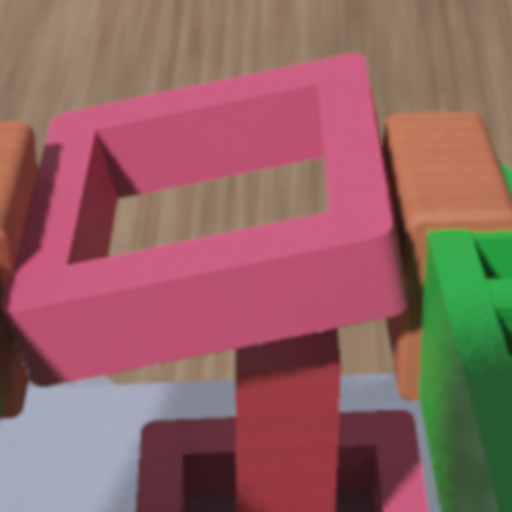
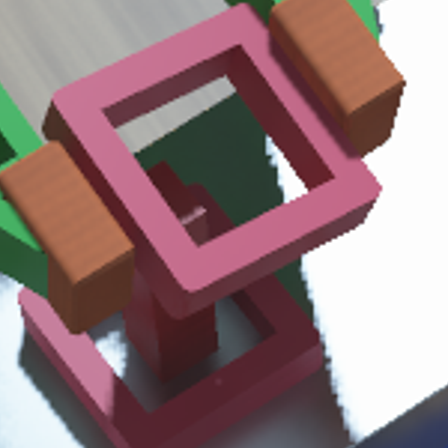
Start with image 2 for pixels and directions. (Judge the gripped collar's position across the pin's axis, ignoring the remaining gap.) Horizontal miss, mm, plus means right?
6 mm
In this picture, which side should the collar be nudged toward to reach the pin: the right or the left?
It should be nudged toward the left.
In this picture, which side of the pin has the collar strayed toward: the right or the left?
It has strayed toward the right.
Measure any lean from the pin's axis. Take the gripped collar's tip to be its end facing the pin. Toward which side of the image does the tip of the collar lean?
Left
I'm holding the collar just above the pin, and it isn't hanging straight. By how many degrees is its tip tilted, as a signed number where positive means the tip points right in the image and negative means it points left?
-15°
